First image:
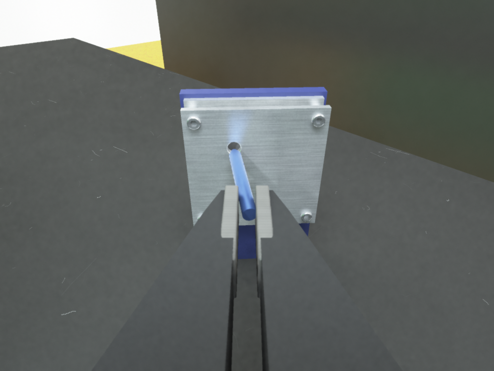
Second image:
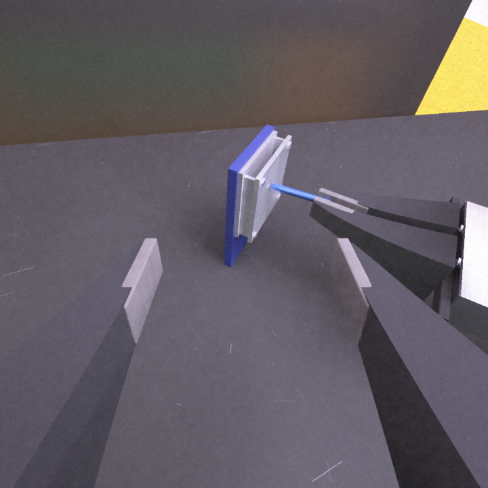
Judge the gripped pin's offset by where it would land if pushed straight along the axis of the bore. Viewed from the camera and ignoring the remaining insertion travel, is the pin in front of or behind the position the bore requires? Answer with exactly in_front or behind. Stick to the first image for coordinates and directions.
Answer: behind

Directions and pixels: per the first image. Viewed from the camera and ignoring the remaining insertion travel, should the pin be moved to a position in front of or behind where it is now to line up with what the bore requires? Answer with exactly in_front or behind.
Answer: in_front

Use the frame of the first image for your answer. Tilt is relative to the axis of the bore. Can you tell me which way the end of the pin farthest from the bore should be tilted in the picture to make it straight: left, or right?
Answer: Left
